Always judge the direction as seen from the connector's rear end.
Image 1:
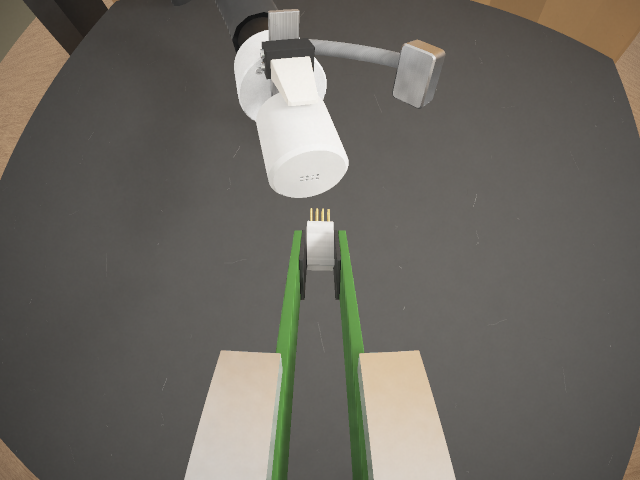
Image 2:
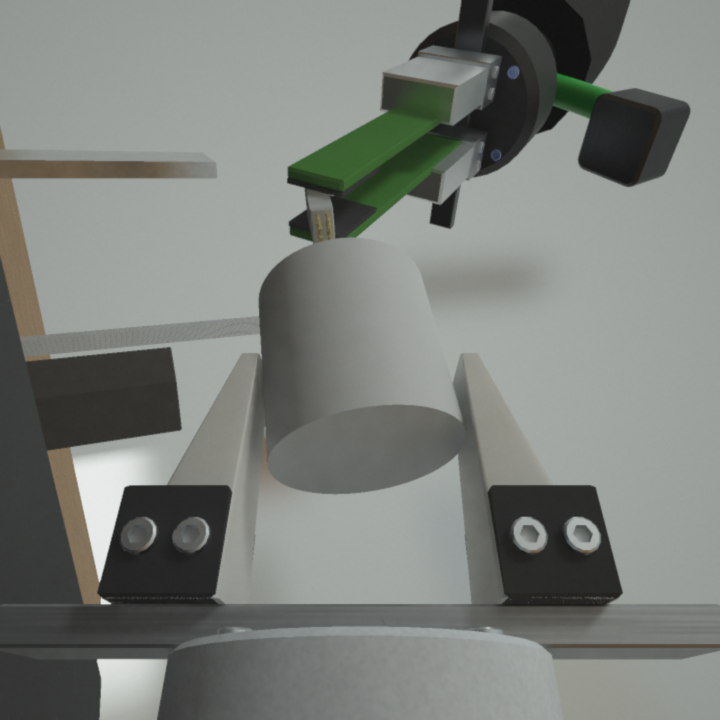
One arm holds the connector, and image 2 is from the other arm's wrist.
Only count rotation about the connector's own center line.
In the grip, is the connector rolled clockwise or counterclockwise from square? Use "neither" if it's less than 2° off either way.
Clockwise
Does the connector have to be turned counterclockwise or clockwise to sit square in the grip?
Counterclockwise
